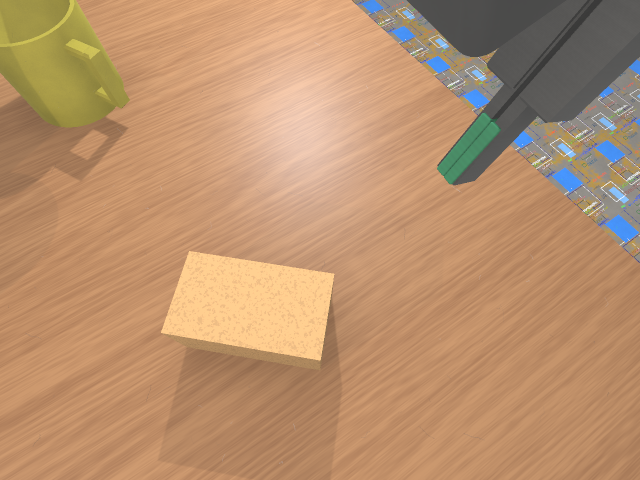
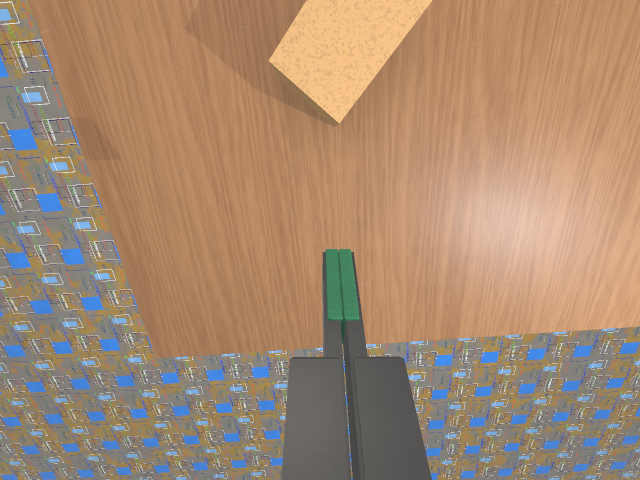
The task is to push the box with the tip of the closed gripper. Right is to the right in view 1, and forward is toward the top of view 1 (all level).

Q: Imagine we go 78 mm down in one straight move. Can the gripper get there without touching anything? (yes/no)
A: yes
